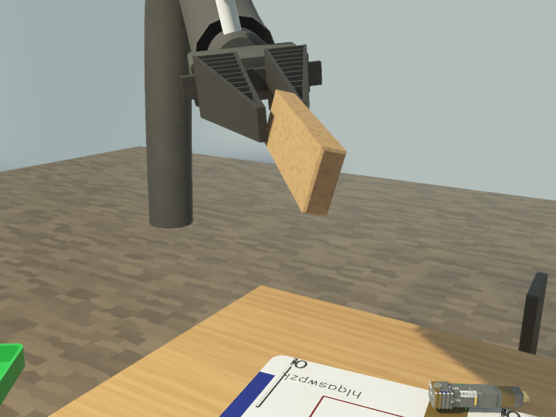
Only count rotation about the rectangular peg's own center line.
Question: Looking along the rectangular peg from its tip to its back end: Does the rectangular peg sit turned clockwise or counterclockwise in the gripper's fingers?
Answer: Clockwise
